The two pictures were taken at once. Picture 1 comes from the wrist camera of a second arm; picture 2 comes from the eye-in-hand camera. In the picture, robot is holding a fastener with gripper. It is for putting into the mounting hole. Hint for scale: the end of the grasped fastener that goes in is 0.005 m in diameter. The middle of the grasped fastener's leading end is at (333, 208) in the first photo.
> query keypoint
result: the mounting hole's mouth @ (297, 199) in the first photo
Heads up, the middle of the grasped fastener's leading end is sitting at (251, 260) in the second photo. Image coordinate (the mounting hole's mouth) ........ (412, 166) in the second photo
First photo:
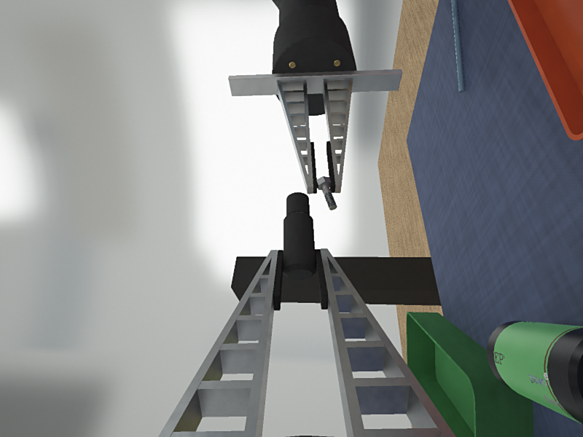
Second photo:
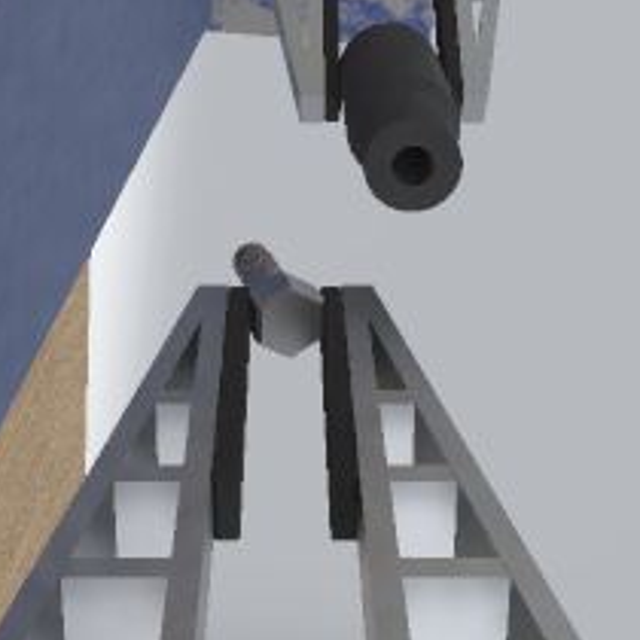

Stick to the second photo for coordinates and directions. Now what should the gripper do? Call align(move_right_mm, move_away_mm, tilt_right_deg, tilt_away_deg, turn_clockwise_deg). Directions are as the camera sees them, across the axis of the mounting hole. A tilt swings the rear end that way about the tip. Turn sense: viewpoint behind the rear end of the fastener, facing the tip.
align(21.0, -9.7, -14, 3, 0)
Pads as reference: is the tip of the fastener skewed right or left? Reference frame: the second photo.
left
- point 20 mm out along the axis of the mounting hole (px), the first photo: (296, 172)
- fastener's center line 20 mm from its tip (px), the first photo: (322, 181)
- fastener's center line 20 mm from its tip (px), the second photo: (290, 320)
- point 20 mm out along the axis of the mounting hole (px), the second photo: (429, 228)
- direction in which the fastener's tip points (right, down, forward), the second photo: [-0.23, -0.26, 0.94]
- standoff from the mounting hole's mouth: 2.5 mm
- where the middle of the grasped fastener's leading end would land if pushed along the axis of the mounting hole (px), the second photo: (251, 252)
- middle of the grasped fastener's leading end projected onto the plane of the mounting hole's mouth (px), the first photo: (333, 211)
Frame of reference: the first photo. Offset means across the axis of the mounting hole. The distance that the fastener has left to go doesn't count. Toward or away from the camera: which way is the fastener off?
Away from the camera
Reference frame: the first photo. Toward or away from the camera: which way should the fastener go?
Toward the camera
